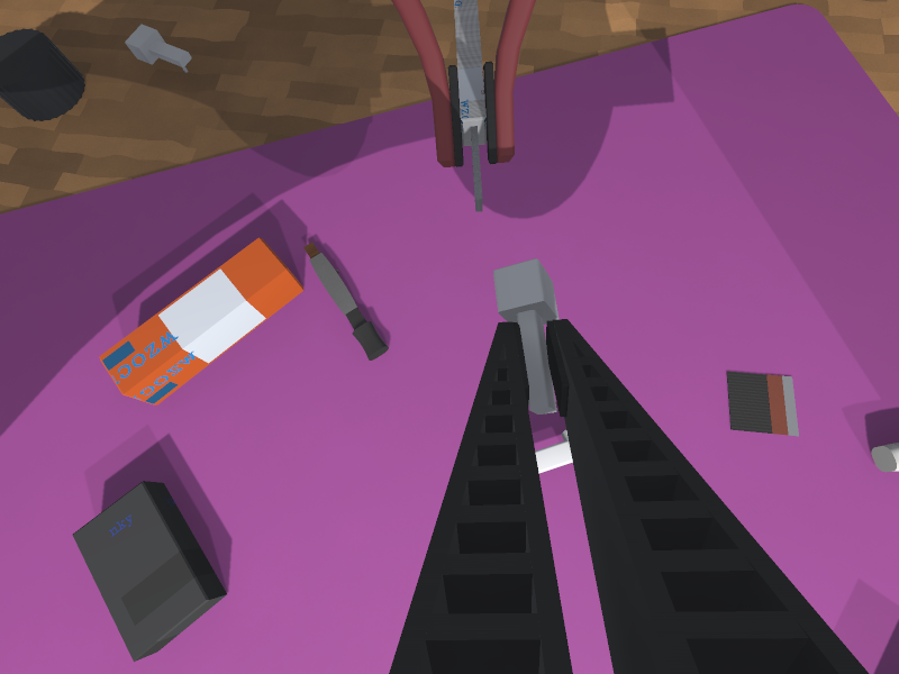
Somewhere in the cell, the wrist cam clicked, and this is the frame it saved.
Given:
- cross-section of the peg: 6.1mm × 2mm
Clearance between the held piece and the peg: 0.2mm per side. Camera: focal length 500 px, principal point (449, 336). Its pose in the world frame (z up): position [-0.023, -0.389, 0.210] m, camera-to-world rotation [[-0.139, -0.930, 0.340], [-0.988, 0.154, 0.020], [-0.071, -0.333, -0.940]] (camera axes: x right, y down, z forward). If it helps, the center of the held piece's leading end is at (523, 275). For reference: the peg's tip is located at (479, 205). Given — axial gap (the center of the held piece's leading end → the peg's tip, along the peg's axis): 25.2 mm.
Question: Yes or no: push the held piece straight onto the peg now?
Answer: No. Tilt the held piece's back end 3 deg to the left, pivoting on its leading end. Twist it 20 deg clockwise, as seen from its back end. Move the held piece 10.1 mm to the left and 5.3 mm further from the camera. Then push it straight on.
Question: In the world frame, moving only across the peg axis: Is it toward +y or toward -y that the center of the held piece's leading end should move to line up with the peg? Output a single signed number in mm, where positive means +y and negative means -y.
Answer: +9.7
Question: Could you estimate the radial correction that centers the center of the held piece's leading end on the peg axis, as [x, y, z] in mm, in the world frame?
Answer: [1.0, 9.7, -5.9]
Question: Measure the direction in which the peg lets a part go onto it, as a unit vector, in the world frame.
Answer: [0.99, -0.10, 0.01]
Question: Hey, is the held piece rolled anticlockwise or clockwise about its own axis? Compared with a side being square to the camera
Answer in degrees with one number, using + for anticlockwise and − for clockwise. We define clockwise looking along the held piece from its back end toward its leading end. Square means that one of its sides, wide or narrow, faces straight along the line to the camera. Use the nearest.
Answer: +13
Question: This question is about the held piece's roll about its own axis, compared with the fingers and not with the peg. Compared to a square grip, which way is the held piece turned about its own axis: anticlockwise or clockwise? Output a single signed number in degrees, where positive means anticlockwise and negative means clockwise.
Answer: +20
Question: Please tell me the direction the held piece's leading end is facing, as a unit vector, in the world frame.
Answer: [1.00, -0.06, 0.00]
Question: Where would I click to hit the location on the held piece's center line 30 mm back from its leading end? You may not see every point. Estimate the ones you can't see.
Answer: (541, 393)
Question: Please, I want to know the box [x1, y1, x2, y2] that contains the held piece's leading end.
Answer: [491, 257, 553, 292]
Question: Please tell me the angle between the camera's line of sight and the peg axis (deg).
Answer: 56 deg
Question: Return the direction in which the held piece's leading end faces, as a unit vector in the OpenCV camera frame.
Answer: [-0.08, -0.94, 0.33]
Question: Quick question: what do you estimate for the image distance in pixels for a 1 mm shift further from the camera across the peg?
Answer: 2.1
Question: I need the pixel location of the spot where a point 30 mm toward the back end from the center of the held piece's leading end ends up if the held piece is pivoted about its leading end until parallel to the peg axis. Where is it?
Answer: (535, 393)
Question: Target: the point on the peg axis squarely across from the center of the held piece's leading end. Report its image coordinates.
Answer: (484, 288)
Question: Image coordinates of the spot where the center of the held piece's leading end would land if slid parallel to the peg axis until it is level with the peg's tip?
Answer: (515, 190)
